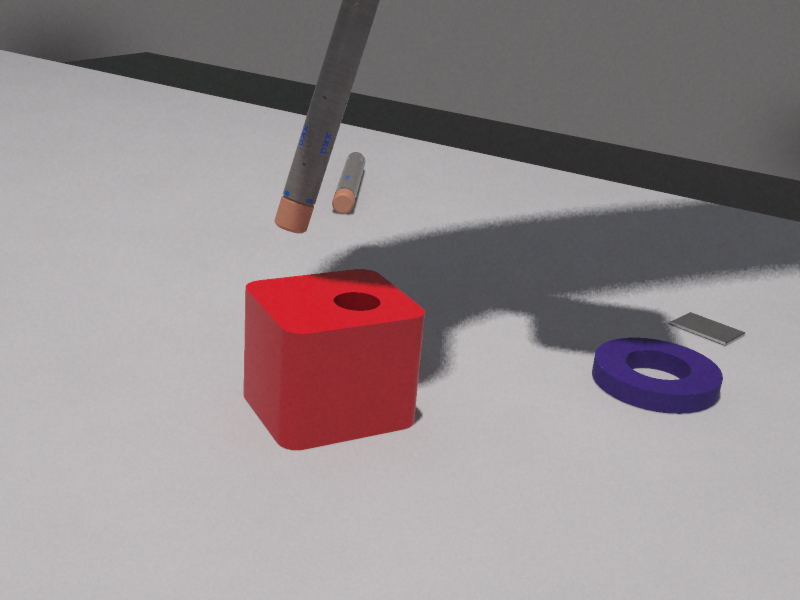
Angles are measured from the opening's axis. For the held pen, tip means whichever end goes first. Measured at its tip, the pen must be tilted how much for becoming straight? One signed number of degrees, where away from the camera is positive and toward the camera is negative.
+7.6°

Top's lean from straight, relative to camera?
7.6° away from the camera.

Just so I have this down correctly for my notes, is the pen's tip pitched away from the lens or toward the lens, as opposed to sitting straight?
Toward

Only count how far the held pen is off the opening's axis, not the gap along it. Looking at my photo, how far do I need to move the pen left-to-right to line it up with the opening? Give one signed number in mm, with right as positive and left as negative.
+21.8 mm

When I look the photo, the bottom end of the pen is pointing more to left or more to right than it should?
left

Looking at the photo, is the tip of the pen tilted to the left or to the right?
To the left.

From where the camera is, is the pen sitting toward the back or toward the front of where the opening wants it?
back

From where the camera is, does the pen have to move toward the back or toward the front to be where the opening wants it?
front
